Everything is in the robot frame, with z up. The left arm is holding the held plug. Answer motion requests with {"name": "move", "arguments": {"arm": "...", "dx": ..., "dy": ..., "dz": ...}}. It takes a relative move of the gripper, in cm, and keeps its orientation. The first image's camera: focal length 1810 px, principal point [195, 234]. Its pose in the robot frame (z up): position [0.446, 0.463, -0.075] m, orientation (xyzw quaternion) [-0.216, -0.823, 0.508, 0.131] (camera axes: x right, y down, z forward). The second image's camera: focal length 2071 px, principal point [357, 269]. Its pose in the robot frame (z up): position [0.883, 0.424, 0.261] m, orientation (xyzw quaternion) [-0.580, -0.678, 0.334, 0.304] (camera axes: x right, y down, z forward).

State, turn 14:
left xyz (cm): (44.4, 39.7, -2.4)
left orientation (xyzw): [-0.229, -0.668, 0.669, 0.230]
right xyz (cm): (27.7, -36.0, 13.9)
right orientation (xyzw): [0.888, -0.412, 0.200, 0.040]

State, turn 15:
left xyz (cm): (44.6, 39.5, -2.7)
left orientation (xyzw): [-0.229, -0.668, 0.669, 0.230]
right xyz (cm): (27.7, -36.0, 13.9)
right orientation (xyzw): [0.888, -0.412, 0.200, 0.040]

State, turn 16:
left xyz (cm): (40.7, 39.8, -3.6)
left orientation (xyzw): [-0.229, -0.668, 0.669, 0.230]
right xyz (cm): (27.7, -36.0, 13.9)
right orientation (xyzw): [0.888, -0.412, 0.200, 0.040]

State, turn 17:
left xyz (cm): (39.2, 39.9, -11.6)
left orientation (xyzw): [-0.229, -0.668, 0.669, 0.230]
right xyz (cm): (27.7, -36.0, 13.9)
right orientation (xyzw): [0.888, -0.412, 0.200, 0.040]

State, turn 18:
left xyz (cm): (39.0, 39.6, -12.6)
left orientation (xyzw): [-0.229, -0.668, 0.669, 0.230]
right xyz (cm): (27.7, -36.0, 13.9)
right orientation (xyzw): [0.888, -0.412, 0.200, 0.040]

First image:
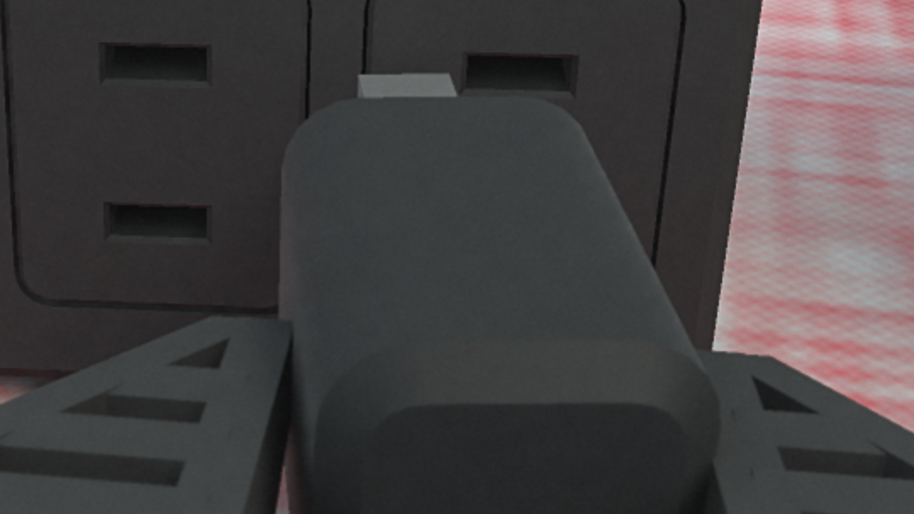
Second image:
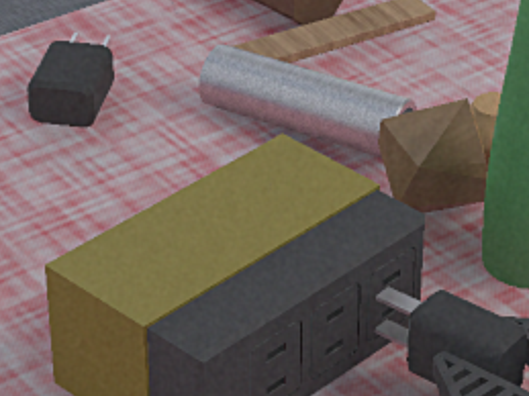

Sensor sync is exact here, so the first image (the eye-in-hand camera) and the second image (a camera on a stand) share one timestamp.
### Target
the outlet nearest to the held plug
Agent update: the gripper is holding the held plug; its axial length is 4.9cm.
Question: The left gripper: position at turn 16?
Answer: (40.7, 39.8, -3.6)

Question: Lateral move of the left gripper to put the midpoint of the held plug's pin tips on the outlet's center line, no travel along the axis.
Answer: {"name": "move", "arguments": {"arm": "left", "dx": -0.7, "dy": 0.5, "dz": 0.0}}

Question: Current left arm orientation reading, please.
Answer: [-0.229, -0.668, 0.669, 0.230]
